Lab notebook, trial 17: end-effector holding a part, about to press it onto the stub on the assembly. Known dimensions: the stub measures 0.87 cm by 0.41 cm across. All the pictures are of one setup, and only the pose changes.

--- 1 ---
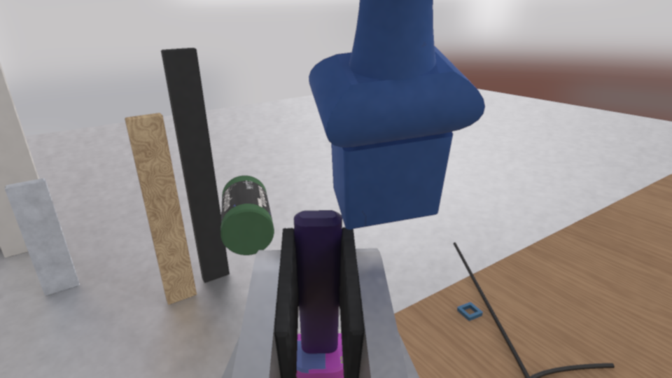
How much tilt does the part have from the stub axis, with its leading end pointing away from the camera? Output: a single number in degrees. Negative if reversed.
5
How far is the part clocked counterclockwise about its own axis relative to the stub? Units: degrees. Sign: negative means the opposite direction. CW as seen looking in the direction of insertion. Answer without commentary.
9
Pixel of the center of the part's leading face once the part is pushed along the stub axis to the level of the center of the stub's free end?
(382, 210)

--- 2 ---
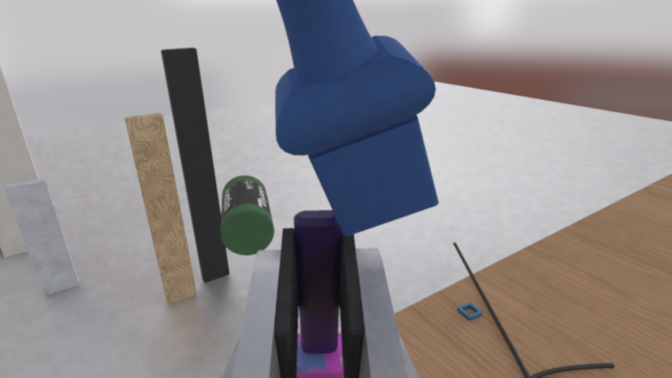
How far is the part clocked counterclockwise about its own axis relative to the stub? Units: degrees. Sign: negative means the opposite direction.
5
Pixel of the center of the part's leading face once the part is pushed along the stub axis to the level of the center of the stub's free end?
(382, 217)

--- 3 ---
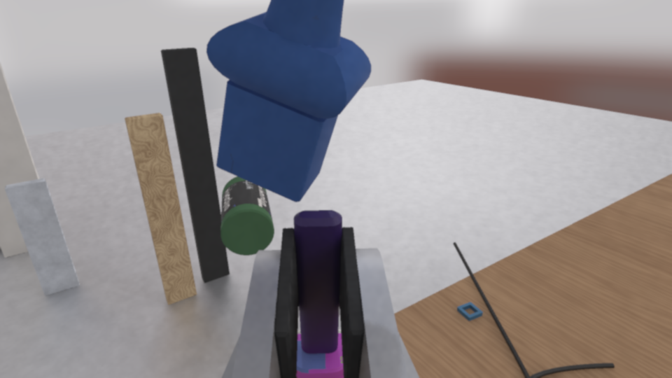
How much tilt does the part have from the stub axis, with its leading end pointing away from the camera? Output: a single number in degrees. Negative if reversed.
2
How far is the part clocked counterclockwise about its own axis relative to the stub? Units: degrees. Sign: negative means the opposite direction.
-21
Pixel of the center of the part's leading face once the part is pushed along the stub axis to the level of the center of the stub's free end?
(272, 192)

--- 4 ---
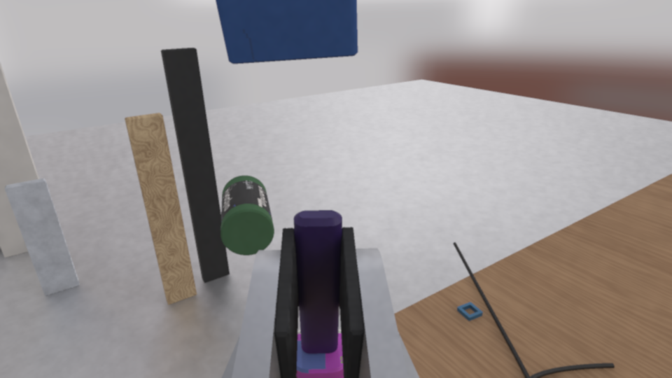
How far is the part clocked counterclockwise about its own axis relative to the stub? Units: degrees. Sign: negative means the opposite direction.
-1
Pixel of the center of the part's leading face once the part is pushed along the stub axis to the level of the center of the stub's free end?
(302, 213)

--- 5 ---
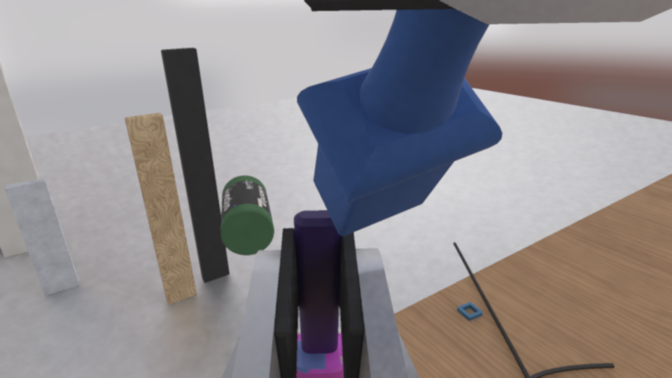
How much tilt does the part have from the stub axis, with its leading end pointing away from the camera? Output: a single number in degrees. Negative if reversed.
27
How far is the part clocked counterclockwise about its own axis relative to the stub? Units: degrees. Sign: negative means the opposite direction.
24
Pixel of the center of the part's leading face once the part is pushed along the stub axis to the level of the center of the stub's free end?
(366, 214)

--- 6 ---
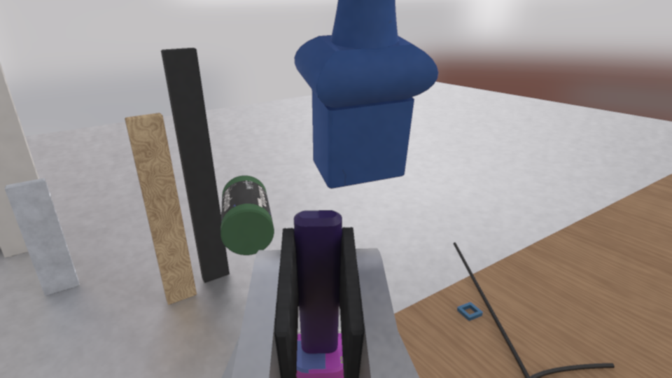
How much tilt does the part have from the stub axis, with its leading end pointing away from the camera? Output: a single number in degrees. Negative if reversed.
-2
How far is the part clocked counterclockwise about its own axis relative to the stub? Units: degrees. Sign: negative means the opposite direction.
16
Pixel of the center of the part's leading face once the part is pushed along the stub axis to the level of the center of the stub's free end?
(357, 170)

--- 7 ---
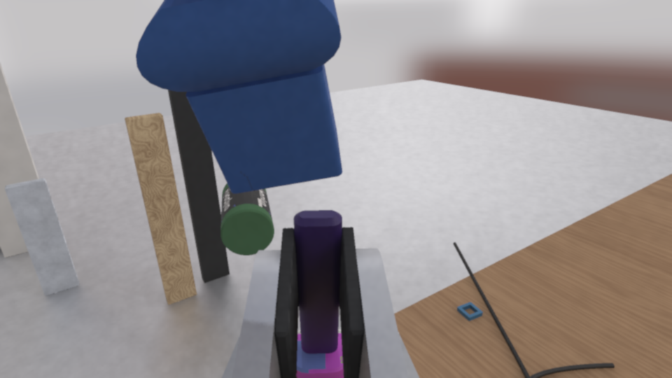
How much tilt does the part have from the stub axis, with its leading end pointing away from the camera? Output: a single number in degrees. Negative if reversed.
6
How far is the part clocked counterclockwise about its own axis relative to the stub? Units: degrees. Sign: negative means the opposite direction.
2
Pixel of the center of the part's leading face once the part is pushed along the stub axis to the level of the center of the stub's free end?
(291, 227)

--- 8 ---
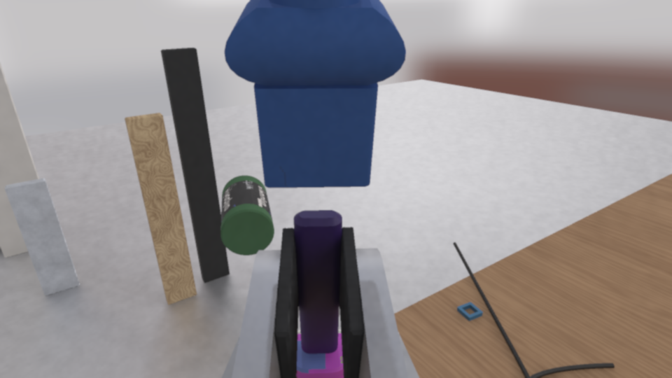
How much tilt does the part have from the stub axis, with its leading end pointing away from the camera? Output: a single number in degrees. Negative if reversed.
0
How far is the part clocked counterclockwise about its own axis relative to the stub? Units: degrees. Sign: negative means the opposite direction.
0
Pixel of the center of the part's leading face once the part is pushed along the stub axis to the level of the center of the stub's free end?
(317, 214)
